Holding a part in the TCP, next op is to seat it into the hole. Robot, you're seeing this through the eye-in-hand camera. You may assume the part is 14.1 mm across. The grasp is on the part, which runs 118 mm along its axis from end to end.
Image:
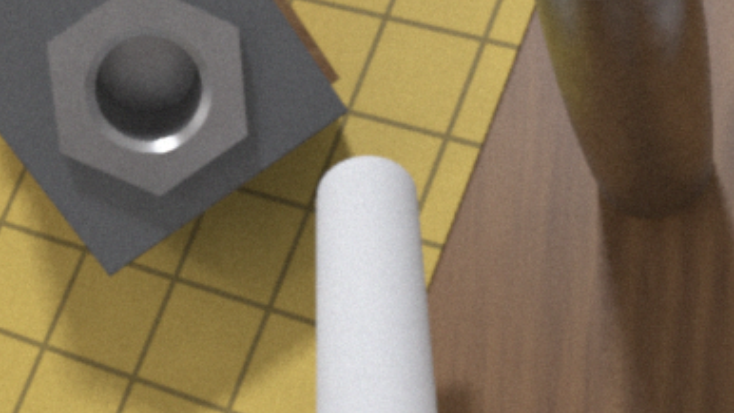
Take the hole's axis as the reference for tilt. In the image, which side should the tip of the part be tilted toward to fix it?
Left

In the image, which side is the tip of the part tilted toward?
Right

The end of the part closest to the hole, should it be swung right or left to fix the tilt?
It should be swung left.

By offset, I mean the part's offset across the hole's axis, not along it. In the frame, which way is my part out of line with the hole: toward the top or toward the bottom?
bottom

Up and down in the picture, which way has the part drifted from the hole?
Down

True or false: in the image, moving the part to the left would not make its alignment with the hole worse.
True

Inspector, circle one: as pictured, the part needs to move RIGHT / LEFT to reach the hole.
Left

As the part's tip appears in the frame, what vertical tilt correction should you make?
Tip tilted down
